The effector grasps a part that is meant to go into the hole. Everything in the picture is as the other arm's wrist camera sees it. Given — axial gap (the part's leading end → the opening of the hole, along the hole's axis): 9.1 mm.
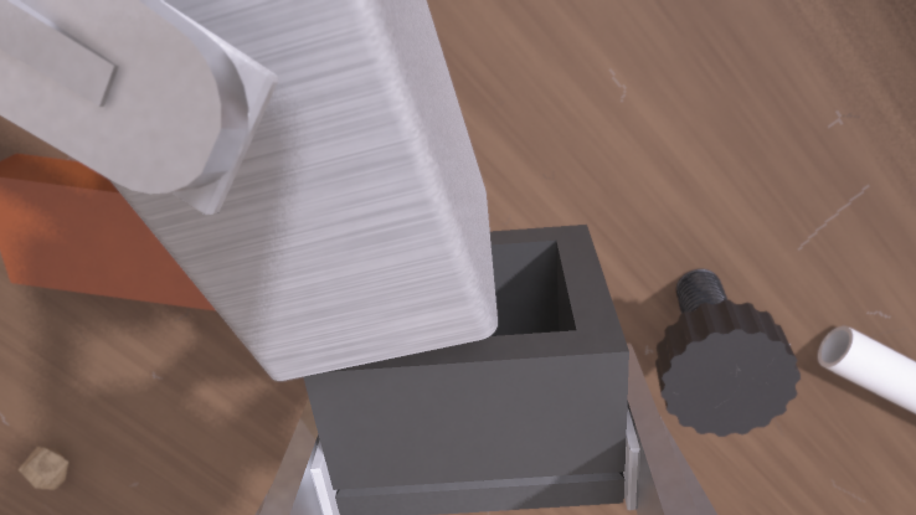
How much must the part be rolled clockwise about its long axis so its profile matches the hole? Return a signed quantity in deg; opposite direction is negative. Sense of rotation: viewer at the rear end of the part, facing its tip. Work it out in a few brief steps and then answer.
Across its tip, its midline runs from [282, 298] to [491, 251]
Matched to the hole, that would run from [282, 297] to [491, 251]
So it's rolled about 0°
=> 0

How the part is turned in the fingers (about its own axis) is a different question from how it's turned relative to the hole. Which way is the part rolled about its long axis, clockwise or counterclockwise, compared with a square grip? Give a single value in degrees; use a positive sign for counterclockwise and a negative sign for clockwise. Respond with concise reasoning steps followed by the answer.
Across its tip, its midline runs from [282, 298] to [491, 251]
Square in the fingers, that would run from [284, 289] to [491, 260]
So it's rolled about 6° counterclockwise
=> 6

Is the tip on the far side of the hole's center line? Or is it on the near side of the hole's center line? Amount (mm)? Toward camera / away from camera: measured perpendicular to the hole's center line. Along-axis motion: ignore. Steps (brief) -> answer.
Tip at [384, 275], hole at [467, 286]
Gap along the axis ≈ 9.1 mm
Pushed straight in, it lands at [394, 332]
Its miss has a component of 35.4 px to the near side
Scale that way ≈ 3.19 px/mm
Offset = 35.4 / 3.19 = 11.1 mm
=> Near side, 11.1 mm

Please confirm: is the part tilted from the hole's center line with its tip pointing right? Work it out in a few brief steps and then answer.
Tip at [384, 275]
30 mm back along its center line: [283, 76]
If it were straight, that would be at [344, 38]
The difference has a component of 58.3 px left
At about 9.3 px/mm, that's 58.3 / 9.3 = 6.3 mm
Its rear end leans asin(6.3 / 30) = 12° that way, so its tip points right
=> Yes

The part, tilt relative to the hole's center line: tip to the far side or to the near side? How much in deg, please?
Far side, 17 degrees

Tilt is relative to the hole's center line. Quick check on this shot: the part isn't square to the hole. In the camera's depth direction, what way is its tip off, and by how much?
Away from the camera, 17°
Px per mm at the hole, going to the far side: 2.9
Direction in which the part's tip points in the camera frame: [0.24, 0.62, 0.75]
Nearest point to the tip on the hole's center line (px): [462, 233]
